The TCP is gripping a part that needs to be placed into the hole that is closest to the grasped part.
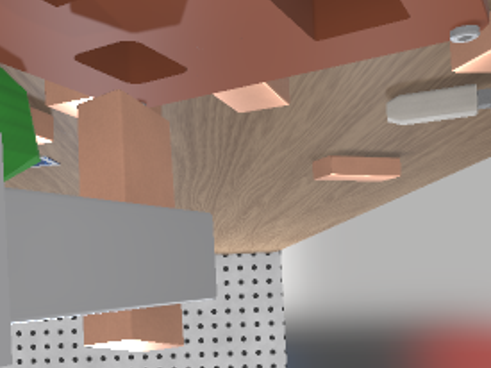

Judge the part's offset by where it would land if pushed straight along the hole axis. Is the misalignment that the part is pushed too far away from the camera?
No

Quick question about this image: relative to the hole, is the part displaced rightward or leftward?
It's displaced leftward.

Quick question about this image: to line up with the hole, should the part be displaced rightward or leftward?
It should be displaced rightward.

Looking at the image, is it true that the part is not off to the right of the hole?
Yes

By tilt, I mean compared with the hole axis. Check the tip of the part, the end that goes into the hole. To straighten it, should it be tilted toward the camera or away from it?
Toward the camera

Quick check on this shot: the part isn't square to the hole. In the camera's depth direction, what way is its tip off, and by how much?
Away from the camera, 11°

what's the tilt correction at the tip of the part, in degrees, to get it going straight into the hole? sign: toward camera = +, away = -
+11°
